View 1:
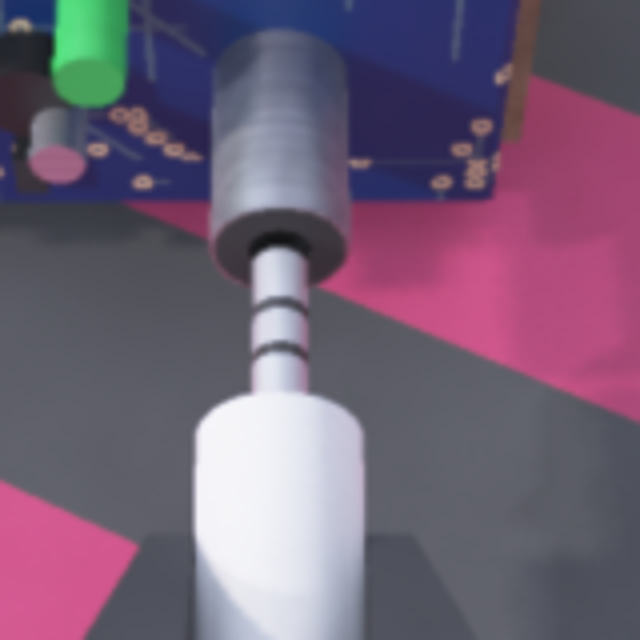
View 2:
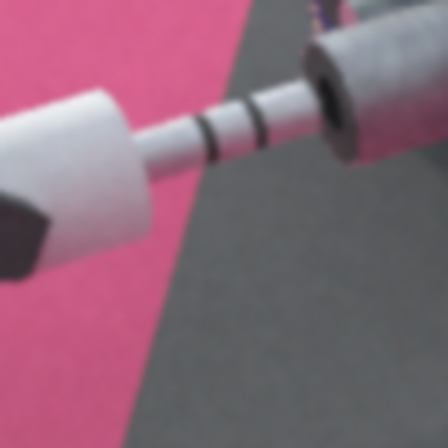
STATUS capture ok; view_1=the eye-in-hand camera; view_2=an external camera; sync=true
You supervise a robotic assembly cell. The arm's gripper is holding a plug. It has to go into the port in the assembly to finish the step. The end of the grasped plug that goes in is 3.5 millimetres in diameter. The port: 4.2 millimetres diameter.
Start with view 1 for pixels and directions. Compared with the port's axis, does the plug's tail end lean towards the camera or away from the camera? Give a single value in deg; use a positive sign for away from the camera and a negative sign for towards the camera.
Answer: 0.0
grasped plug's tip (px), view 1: (280, 260)
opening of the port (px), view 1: (280, 250)
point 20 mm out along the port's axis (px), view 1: (280, 509)
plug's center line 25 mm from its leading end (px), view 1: (279, 593)
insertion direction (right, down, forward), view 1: [0.00, -0.88, 0.48]
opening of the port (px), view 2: (331, 103)
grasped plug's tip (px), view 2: (316, 104)
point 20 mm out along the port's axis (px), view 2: (50, 192)
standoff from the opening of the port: 1.0 mm
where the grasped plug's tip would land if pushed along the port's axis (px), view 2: (330, 99)
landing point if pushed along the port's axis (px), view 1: (280, 247)
